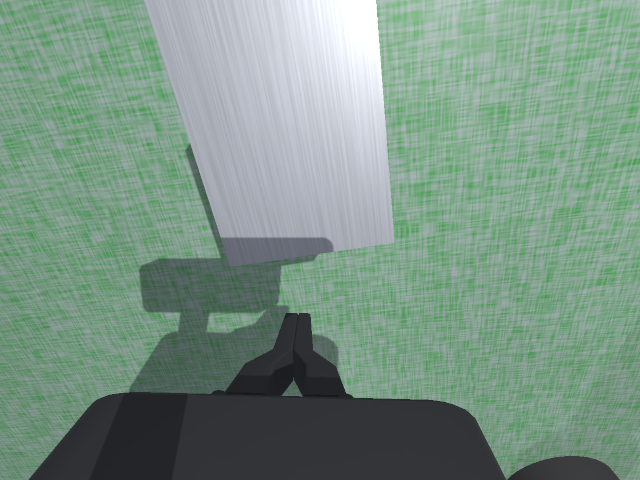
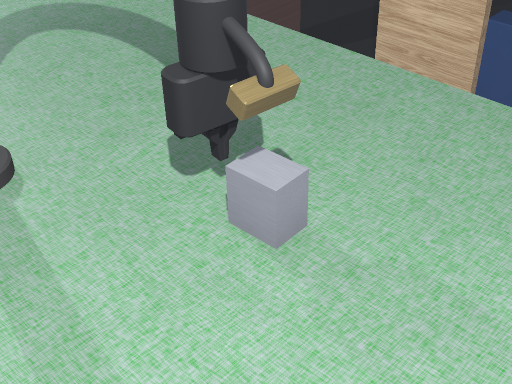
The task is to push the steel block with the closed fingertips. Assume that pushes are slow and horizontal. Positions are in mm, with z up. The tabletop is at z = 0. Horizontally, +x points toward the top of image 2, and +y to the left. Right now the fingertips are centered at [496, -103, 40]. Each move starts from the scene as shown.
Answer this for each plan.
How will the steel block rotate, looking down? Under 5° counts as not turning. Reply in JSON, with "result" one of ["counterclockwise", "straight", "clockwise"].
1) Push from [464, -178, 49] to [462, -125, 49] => {"result": "counterclockwise"}
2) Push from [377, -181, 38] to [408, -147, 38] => {"result": "clockwise"}
